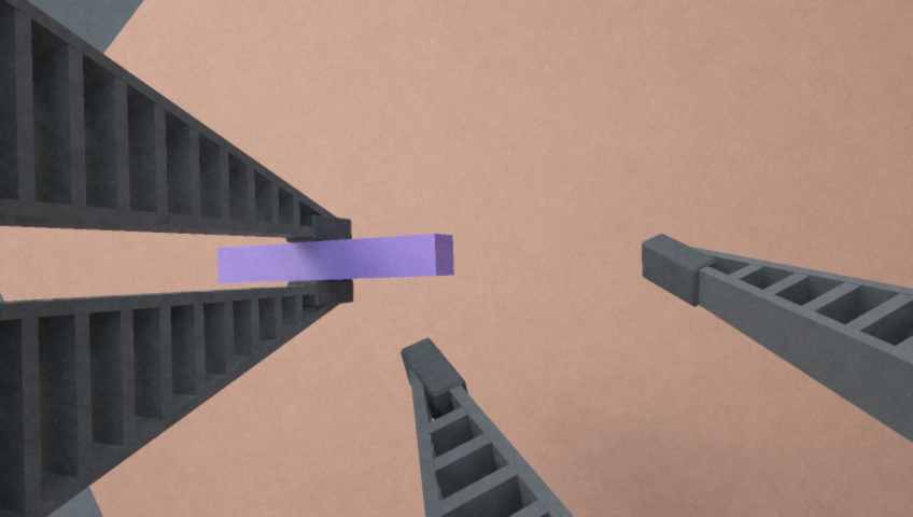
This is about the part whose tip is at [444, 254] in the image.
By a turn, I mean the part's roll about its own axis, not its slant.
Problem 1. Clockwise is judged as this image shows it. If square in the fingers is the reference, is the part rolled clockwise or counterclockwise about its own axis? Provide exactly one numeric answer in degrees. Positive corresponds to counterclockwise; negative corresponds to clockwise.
0.0
